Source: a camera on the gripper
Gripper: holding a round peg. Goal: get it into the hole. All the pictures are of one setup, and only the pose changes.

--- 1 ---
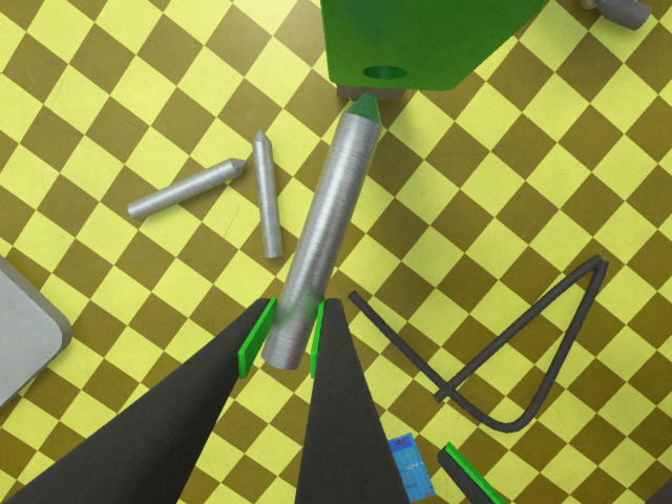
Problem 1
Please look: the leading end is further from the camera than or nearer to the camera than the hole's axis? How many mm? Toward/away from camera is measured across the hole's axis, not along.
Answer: 4 mm nearer
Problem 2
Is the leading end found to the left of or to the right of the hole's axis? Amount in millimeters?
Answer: 4 mm left
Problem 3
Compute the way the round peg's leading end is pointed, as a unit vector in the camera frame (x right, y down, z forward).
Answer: [0.33, -0.94, -0.13]

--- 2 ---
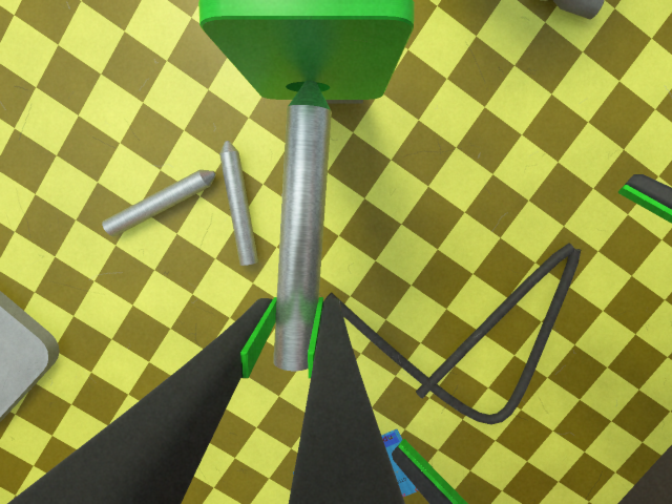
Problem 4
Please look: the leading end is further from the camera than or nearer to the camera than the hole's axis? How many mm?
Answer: 7 mm nearer
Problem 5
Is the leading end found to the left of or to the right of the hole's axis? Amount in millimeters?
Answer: 1 mm right
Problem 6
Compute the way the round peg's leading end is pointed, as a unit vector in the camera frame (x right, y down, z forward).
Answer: [0.08, -0.99, -0.14]

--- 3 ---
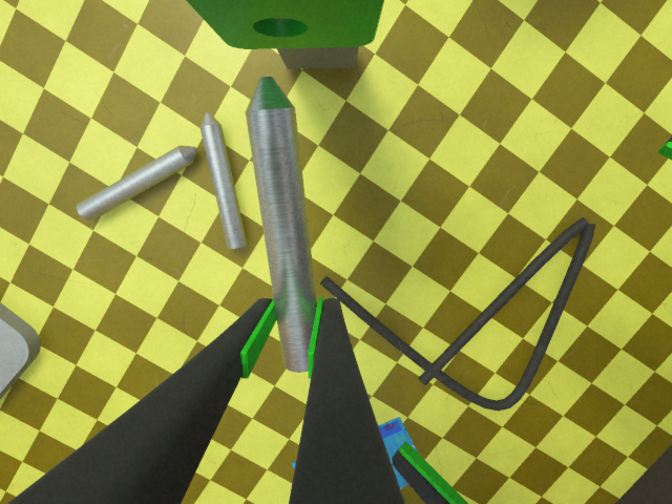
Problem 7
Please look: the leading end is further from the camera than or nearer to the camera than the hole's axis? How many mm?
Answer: 1 mm further
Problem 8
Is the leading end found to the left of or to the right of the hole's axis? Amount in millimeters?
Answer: 4 mm left
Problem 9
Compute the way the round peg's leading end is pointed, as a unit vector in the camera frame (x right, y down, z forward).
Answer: [-0.08, -0.94, -0.33]

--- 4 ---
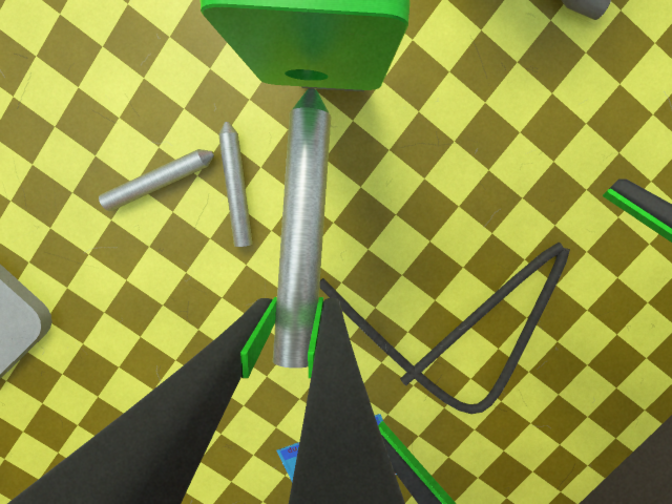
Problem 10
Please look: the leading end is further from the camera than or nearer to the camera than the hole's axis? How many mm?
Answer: 0 mm
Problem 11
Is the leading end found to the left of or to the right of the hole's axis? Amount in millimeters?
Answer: 2 mm right
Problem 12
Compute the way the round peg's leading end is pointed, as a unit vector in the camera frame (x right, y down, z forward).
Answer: [0.07, -1.00, 0.00]

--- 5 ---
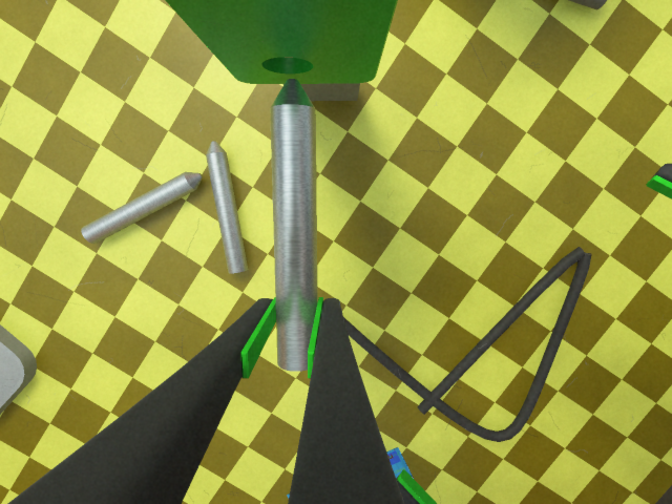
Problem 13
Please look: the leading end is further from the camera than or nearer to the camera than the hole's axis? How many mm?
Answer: 6 mm further
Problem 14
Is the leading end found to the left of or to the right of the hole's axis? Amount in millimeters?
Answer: 1 mm right
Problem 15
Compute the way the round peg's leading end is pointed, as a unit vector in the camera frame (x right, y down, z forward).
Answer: [0.00, -0.99, -0.17]

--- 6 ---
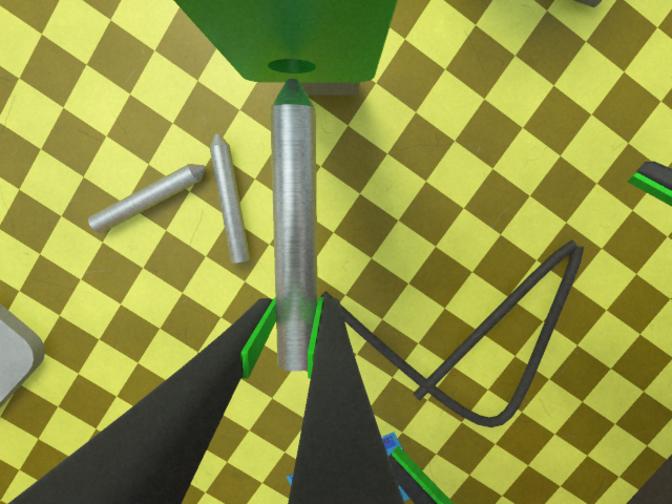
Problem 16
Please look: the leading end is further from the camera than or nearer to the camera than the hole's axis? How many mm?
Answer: 0 mm
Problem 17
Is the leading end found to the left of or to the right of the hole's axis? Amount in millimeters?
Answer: 0 mm
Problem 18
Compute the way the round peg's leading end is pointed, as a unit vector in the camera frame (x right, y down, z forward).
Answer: [0.00, -0.99, -0.17]

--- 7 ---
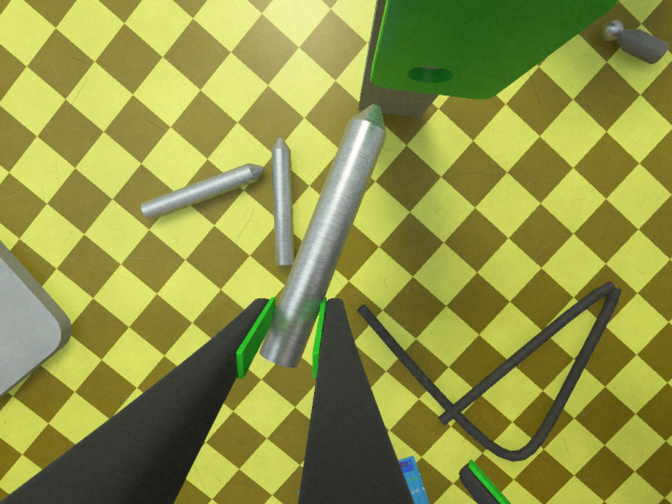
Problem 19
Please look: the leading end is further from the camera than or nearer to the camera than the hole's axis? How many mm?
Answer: 5 mm further
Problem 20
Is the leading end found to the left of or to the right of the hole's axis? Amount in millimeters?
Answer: 14 mm left
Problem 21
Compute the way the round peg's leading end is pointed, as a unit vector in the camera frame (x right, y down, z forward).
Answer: [0.36, -0.93, 0.03]

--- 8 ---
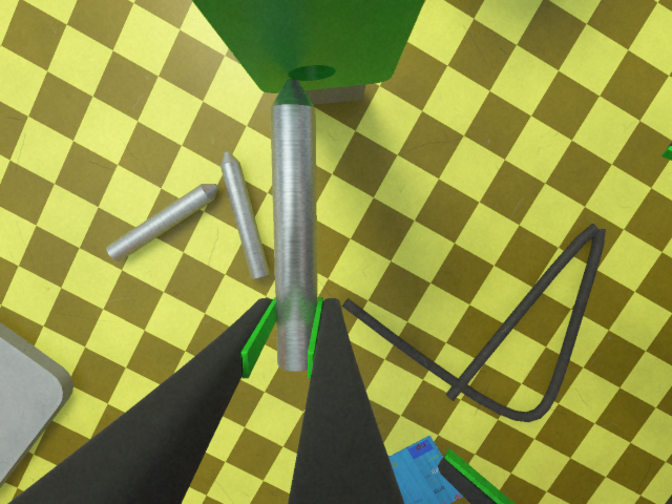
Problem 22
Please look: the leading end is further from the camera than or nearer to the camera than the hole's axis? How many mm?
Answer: 1 mm further
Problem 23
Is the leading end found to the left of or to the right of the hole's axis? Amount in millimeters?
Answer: 5 mm left
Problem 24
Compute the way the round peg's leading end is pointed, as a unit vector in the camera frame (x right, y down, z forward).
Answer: [0.00, -0.99, -0.17]
